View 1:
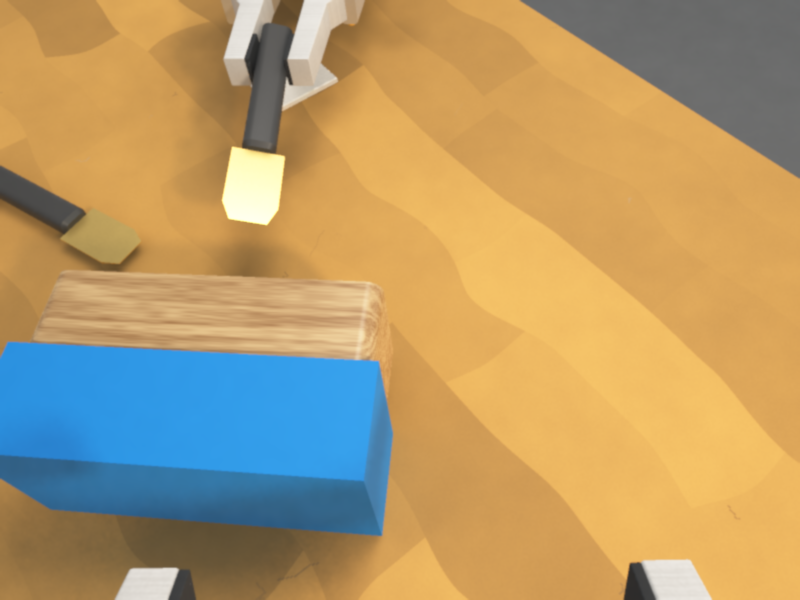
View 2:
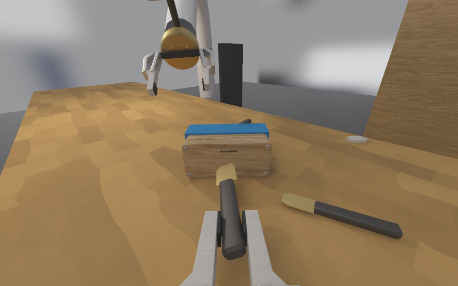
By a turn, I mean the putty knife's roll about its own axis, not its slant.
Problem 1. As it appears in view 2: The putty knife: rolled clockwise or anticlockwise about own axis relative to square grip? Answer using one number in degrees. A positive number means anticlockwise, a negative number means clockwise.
19

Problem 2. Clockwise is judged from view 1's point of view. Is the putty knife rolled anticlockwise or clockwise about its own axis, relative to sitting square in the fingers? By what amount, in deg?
Clockwise, 19°

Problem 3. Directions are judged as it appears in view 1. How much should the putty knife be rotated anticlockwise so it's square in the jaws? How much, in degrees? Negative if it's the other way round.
19

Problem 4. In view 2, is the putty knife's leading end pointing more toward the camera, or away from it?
Away
